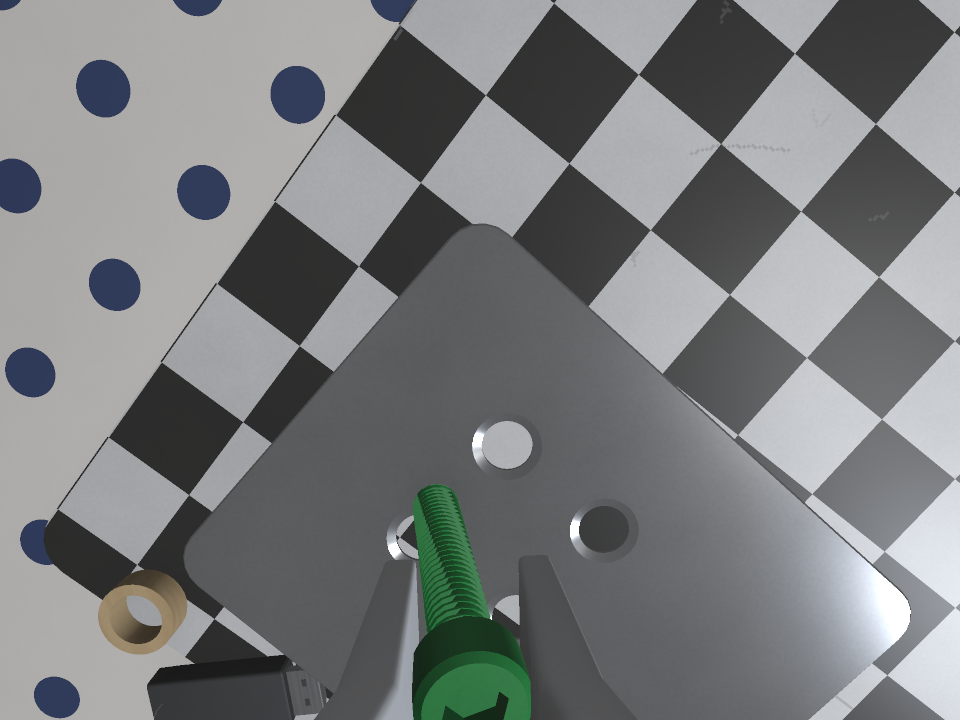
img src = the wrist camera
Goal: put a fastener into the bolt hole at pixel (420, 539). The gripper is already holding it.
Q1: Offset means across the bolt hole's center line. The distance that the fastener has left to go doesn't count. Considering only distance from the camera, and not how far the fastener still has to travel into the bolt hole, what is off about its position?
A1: It is too close to the camera
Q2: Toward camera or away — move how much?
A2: 10.8 mm away from the camera.
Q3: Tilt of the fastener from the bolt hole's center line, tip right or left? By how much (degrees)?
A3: Left, 9°
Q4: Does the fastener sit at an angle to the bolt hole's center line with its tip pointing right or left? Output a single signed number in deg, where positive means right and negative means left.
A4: -9
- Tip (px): (435, 504)
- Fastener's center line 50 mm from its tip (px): (463, 649)
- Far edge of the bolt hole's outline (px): (415, 561)
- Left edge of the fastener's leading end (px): (413, 501)
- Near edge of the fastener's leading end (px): (440, 483)
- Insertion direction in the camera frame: [0.03, -0.18, 0.98]
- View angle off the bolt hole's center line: 26°
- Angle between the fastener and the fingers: 7°
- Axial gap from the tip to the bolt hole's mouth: 4.7 mm
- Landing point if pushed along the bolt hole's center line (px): (437, 496)
